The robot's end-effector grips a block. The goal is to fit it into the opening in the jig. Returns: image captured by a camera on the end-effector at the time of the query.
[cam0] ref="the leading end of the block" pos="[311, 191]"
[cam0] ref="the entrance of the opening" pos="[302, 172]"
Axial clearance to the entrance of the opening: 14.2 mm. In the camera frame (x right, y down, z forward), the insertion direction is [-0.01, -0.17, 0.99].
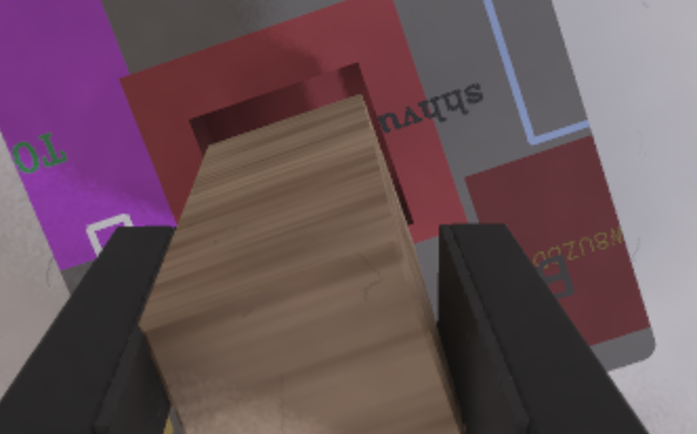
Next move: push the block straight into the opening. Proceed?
Yes. It's lined up and straight, so guide it straight in.

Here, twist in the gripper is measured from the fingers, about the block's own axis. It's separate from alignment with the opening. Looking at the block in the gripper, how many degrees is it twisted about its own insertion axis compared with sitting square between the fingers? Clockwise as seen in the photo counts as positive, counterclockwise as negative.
-19°

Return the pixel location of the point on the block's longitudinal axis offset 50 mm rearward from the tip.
[312, 349]

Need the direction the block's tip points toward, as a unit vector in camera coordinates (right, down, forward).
[-0.01, -0.16, 0.99]

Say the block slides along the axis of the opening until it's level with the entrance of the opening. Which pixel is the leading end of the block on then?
[312, 164]
